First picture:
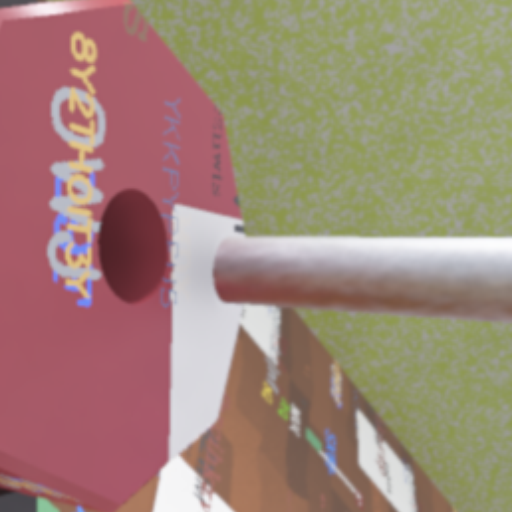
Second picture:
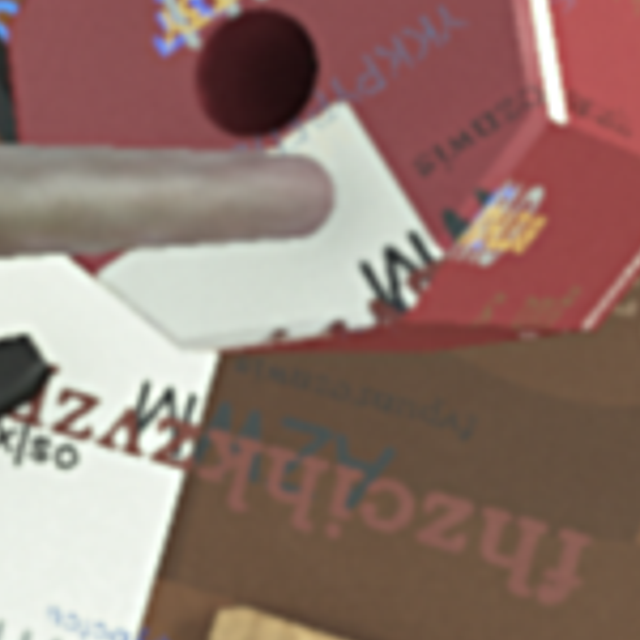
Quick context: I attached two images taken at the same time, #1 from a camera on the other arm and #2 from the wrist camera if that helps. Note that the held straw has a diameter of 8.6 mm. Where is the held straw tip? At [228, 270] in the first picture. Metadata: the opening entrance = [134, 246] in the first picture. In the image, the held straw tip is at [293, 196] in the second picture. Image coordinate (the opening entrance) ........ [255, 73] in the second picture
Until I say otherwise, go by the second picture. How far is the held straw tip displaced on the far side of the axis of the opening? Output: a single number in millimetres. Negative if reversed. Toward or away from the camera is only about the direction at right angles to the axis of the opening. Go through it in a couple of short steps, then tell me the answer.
The second picture: tip at [293, 196], opening at [255, 73]
The first picture: tip at [228, 270], opening at [134, 246]
Let g be the gap along the axis, d the offset away from the second picture's camera, and s the offset downward in the second picture
s ≈ 10.9 mm
In the second picture it looks -7.8 mm out along the axis: 0.42 g + 0.9 d - 0.07 s = -7.8
In the first picture it looks 11.7 mm out along the axis: 0.8 g - 0.5 d + 0.33 s = 11.7
Solving: g = 4.1 mm, d = -9.7 mm
Final answer: -9.7

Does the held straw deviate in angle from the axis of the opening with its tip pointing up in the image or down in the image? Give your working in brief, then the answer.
Tip at [293, 196]
50 mm back along its center line: [16, 202]
If it were straight, that would be at [32, 145]
The difference has a component of 58.7 px down in the image
At about 13.32 px/mm, that's 58.7 / 13.32 = 4.4 mm
Its tail end leans asin(4.4 / 50) = 5° that way, so its tip points up in the image
Final answer: Up
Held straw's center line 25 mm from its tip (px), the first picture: [445, 278]
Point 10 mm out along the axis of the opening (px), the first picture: [208, 241]
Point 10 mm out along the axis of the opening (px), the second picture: [213, 59]
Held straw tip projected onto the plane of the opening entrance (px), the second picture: [309, 199]
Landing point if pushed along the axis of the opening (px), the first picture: [200, 271]
